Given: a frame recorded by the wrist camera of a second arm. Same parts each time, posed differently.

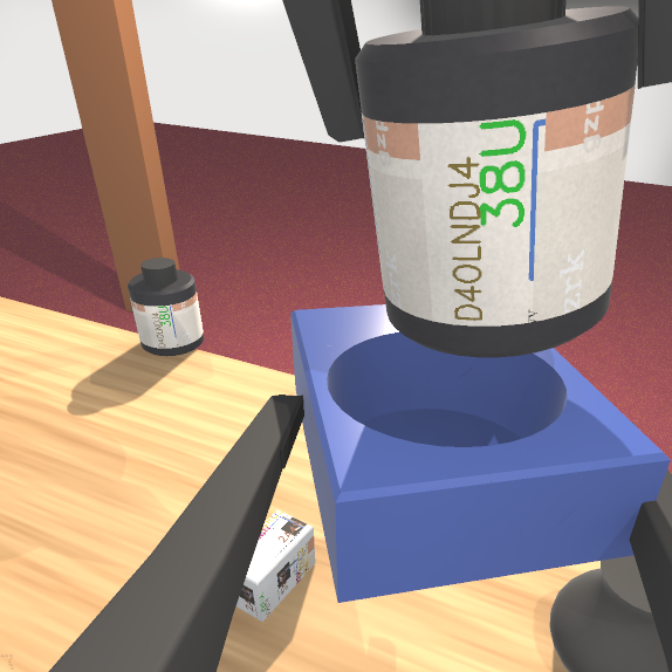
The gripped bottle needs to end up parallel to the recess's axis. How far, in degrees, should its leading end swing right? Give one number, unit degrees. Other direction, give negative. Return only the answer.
-7
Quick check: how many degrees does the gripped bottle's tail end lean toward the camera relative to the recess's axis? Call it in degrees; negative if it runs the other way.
+4
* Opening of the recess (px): (445, 378)
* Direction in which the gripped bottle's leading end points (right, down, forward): [0.12, 0.80, 0.58]
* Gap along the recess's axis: 12.2 mm

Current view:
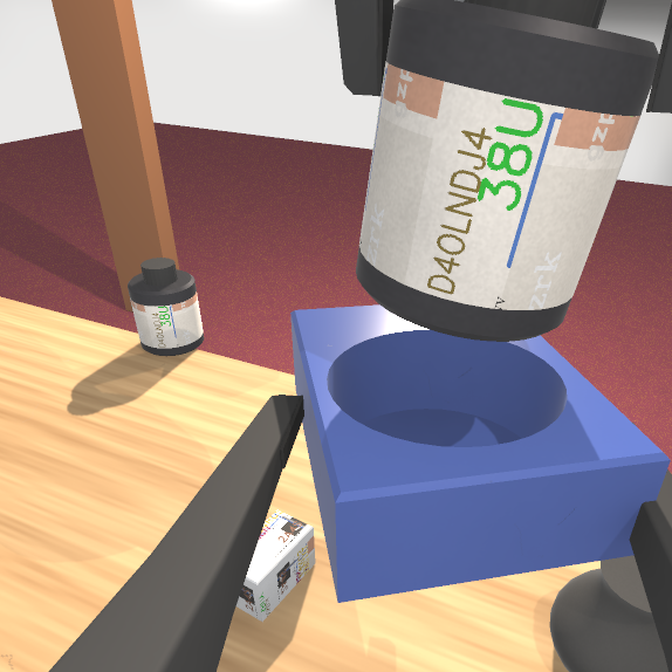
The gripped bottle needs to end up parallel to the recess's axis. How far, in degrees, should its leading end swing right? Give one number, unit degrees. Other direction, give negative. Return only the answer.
+8
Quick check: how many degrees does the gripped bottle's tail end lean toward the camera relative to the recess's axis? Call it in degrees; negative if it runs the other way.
+1
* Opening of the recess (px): (445, 378)
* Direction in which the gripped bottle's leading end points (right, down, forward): [-0.16, 0.81, 0.57]
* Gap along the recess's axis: 13.3 mm

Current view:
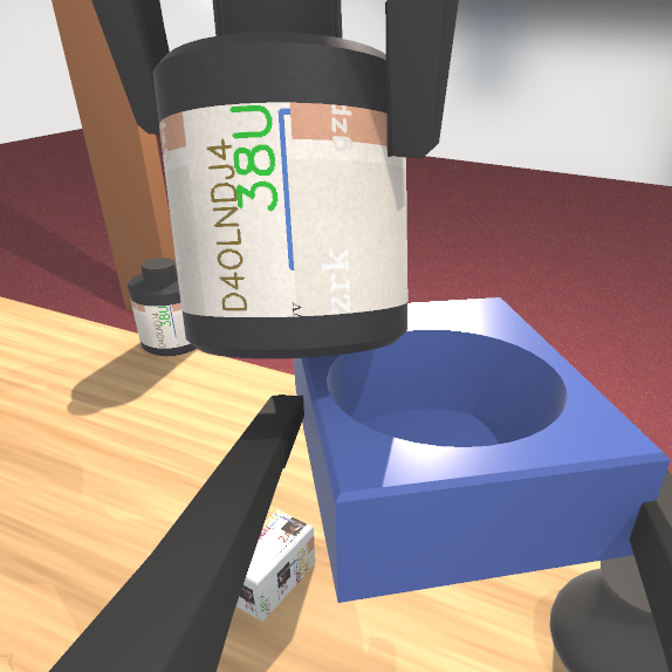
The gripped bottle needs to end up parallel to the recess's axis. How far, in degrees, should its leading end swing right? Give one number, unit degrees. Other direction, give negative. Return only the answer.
-3
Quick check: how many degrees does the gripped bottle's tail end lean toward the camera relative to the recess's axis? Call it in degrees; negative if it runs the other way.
-16
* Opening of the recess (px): (445, 378)
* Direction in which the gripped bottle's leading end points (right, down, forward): [0.02, 0.96, 0.29]
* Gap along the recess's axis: 5.9 mm

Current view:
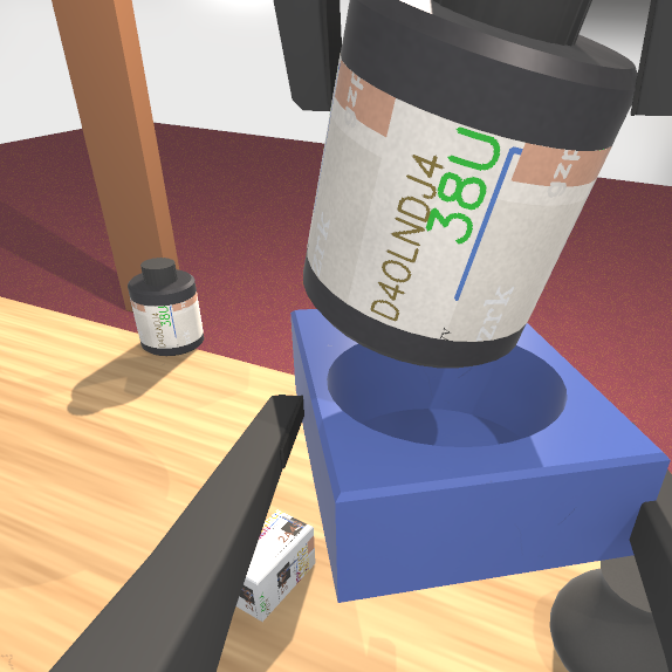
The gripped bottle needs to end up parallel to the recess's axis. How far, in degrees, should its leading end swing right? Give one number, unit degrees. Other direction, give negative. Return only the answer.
+13
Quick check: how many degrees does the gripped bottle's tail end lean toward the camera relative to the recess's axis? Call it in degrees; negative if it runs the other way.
+8
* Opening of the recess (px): (445, 378)
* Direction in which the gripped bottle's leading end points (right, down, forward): [-0.24, 0.72, 0.65]
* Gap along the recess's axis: 13.9 mm

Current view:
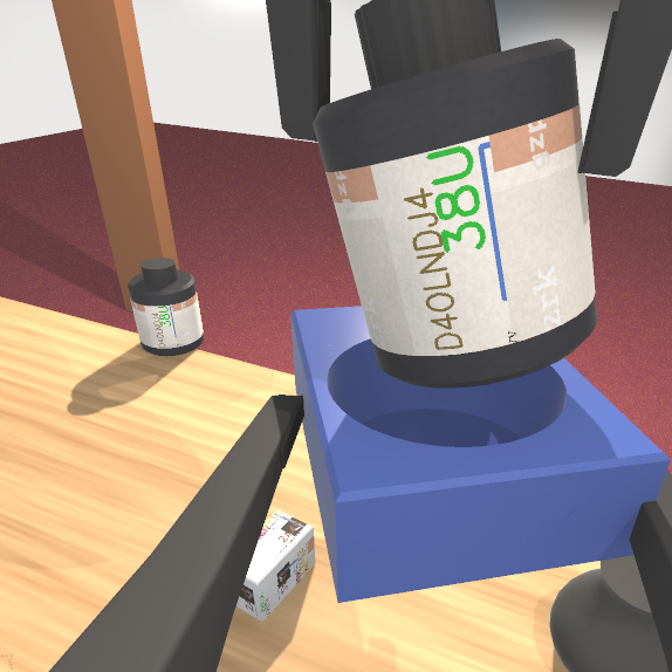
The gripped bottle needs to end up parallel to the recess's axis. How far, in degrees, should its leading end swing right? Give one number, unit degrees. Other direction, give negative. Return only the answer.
-16
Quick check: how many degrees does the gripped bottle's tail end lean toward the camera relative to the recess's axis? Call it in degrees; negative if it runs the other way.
-3
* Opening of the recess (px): (445, 378)
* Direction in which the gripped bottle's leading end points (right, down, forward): [0.24, 0.86, 0.45]
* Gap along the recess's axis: 6.2 mm
